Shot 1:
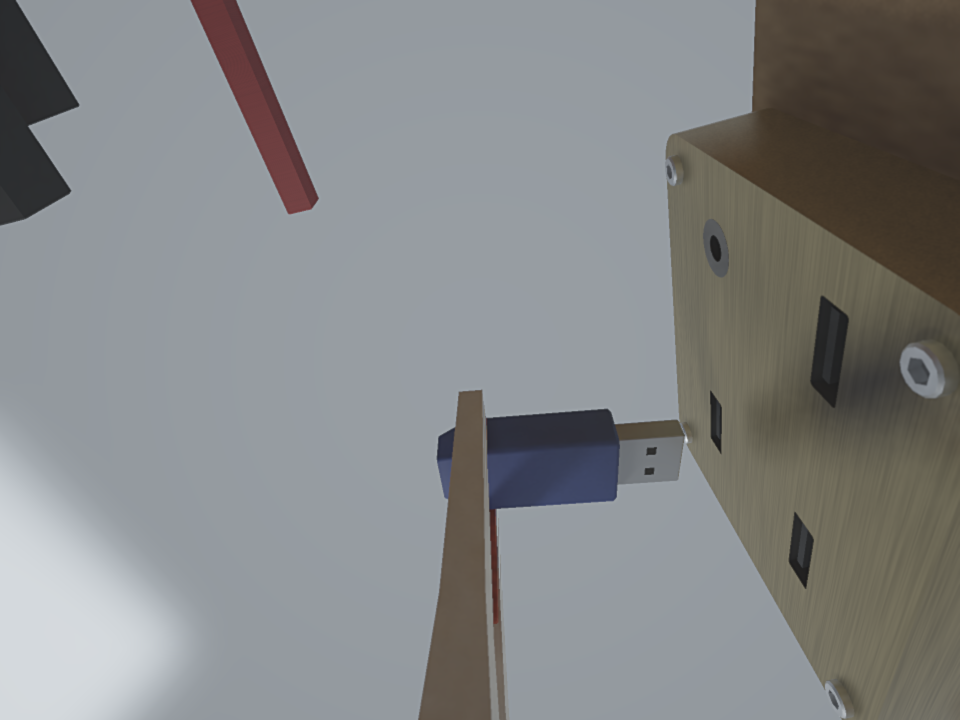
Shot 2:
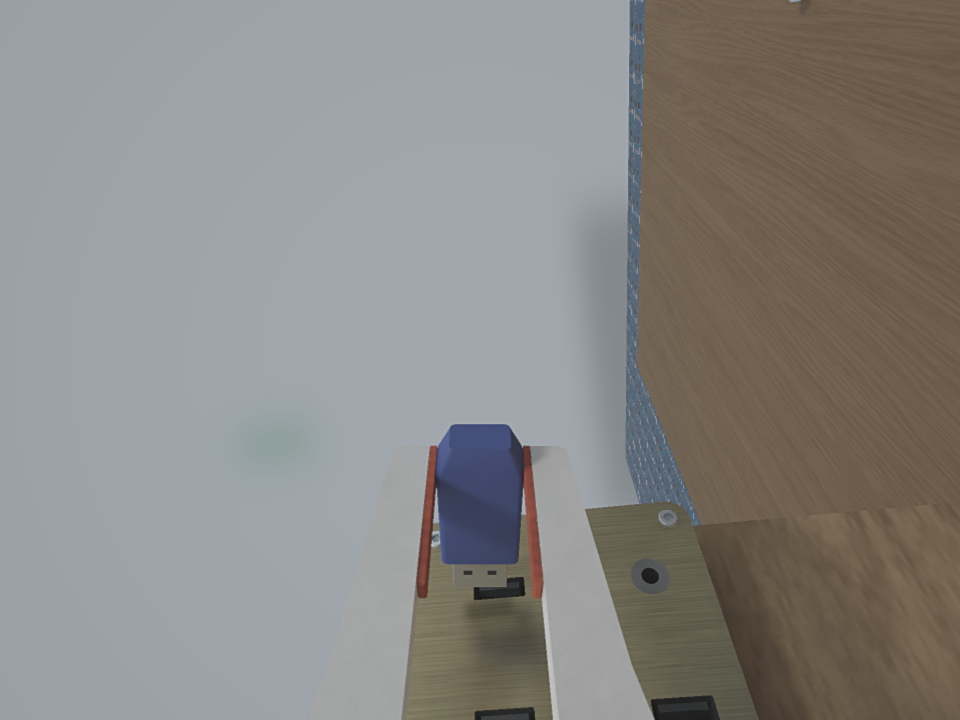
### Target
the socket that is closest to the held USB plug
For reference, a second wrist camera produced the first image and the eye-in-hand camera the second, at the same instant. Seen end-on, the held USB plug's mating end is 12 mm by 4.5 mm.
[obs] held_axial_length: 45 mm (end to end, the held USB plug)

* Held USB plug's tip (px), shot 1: (678, 450)
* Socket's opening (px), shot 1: (715, 422)
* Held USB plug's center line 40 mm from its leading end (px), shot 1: (465, 465)
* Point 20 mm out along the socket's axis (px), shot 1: (609, 448)
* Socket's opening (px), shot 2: (498, 588)
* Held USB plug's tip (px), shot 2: (479, 578)
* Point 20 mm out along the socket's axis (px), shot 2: (488, 543)
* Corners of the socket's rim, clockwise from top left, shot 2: (473, 580), (524, 576), (525, 596), (473, 600)
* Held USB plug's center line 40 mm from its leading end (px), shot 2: (479, 454)
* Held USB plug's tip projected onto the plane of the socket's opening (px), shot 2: (484, 594)
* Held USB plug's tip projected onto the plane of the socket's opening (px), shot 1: (718, 440)
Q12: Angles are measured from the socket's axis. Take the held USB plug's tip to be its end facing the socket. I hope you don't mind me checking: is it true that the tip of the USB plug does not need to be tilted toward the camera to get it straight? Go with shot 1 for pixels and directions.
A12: No
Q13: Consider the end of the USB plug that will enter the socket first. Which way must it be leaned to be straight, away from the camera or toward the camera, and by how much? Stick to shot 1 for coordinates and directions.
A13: Toward the camera, 2°
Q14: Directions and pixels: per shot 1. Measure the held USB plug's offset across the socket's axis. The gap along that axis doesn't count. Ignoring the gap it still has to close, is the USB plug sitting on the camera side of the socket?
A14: No
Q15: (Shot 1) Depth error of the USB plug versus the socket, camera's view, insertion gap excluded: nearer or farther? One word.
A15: farther
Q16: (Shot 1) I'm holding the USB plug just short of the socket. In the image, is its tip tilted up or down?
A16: Down
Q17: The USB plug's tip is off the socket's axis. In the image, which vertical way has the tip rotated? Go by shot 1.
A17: Down
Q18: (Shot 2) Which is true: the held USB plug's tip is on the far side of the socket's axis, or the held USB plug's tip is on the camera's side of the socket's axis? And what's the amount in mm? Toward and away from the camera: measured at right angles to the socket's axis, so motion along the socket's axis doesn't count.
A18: 0 mm
